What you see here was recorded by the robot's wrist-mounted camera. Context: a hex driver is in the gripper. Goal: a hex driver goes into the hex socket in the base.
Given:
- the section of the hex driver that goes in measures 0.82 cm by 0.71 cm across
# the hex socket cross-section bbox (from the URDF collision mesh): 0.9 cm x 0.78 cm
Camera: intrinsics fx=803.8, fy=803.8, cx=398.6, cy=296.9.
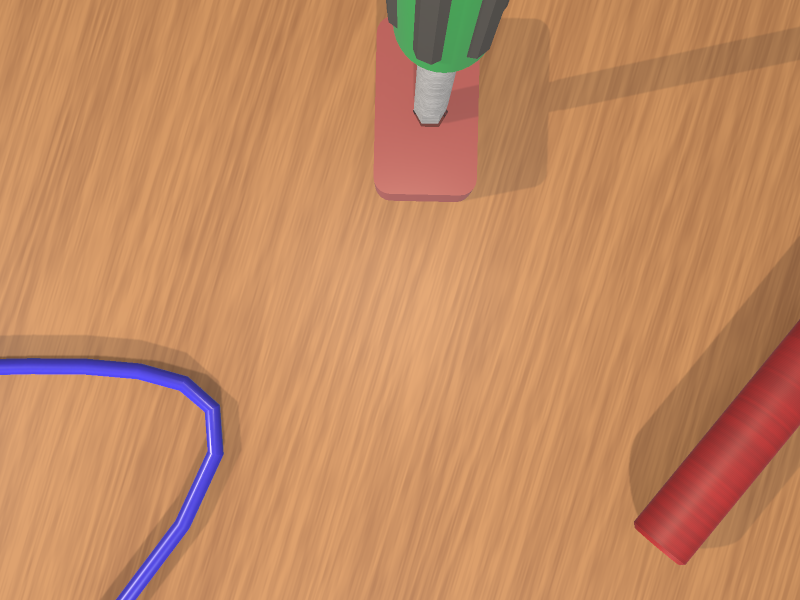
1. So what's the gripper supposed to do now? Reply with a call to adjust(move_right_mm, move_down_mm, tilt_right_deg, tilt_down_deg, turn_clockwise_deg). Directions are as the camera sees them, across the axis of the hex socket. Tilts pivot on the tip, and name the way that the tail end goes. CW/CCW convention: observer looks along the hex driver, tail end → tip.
adjust(0.2, 0.1, 0, 0, 1)
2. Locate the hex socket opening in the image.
(430, 111)
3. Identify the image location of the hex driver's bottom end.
(429, 110)
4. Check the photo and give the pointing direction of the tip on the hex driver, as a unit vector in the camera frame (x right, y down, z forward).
[0.00, 0.00, 1.00]
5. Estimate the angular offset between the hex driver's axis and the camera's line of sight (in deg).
13
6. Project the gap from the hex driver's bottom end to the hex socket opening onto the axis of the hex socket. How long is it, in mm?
Can't tell exactly from nearly end-on: probably 0 to 4 mm. A look from the side would settle it.
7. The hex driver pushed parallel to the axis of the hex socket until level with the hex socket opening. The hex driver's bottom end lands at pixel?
(429, 111)
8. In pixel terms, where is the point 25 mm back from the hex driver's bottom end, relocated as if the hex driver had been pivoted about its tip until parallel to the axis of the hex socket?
(434, 83)
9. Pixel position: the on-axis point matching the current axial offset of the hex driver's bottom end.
(430, 110)
